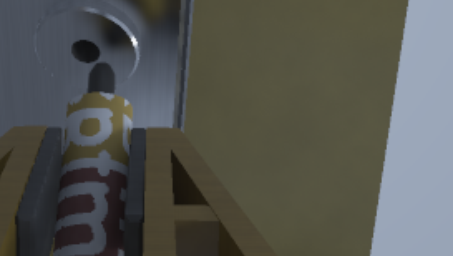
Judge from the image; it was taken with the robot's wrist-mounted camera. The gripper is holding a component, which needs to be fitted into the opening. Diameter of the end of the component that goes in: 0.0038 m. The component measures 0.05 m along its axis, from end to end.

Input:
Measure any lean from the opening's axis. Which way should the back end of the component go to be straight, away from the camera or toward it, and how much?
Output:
Toward the camera, 15 degrees.
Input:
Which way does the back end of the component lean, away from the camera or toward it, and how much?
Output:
Away from the camera, 15 degrees.
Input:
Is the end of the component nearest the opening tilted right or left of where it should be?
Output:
left
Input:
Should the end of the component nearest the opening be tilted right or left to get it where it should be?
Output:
right
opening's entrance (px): (85, 51)
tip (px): (102, 66)
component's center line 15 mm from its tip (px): (95, 170)
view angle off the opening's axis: 43°
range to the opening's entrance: 11.0 cm
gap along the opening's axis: 2.5 mm
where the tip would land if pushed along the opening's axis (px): (106, 54)
